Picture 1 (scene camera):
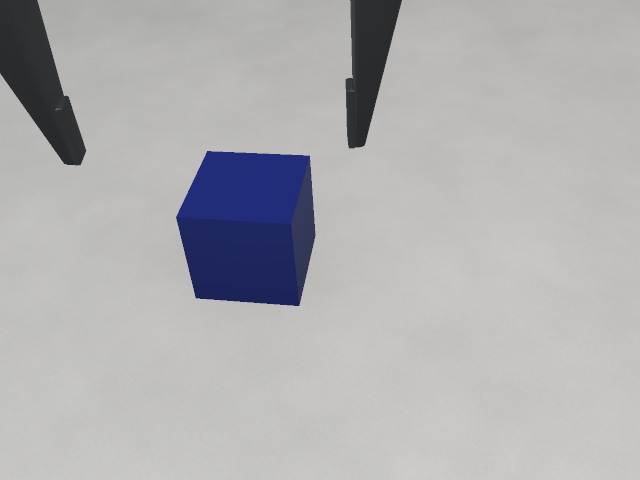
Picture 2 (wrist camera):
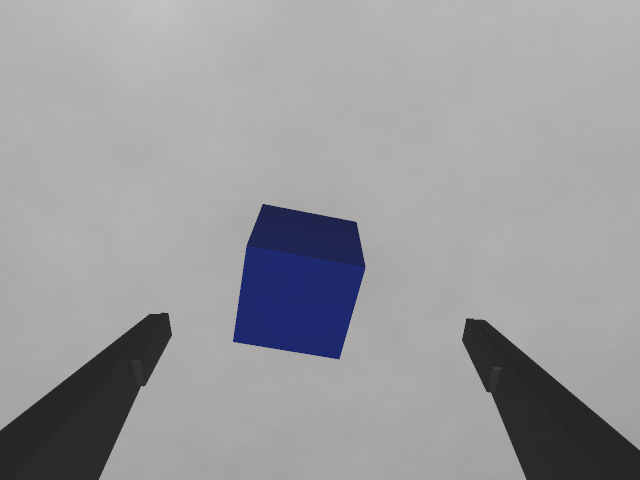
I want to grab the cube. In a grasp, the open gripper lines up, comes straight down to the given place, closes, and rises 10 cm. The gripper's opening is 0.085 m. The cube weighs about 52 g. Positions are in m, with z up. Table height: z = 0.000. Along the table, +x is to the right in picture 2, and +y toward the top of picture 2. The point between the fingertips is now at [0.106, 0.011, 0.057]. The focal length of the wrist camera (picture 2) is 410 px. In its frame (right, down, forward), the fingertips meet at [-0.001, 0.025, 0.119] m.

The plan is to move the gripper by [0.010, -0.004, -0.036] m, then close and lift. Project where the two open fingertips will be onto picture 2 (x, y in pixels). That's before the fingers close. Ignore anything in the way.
[230, 275] and [457, 279]

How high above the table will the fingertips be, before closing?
0.022 m

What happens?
It's held firmly, and lifts cleanly.
